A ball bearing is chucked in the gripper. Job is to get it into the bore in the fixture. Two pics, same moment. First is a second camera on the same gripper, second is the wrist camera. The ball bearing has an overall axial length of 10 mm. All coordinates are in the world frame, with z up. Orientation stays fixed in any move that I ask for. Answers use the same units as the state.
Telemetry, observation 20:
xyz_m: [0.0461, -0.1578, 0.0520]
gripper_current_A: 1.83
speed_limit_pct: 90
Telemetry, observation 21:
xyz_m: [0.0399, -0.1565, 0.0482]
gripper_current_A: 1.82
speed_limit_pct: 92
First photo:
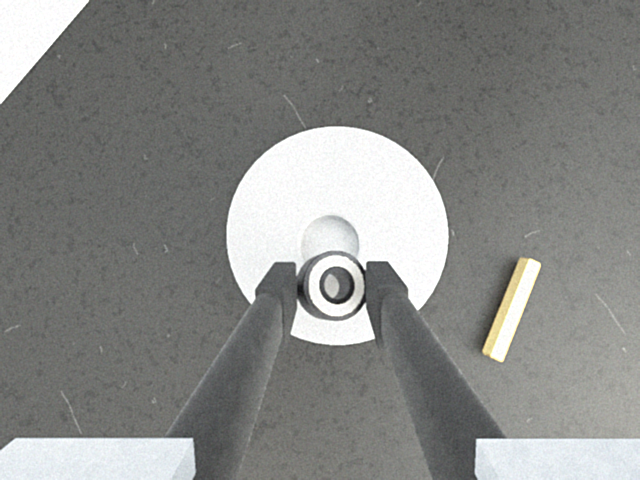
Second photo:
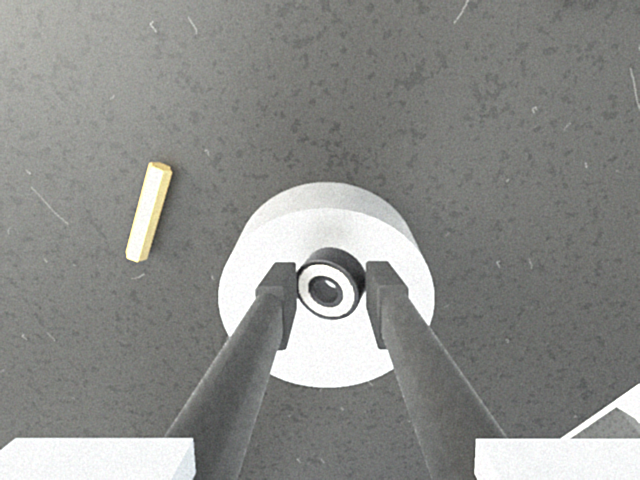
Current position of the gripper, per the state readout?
[0.0399, -0.1565, 0.0482]
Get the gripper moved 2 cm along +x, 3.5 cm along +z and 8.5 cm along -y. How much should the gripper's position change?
[0.0200, -0.0850, 0.0350]
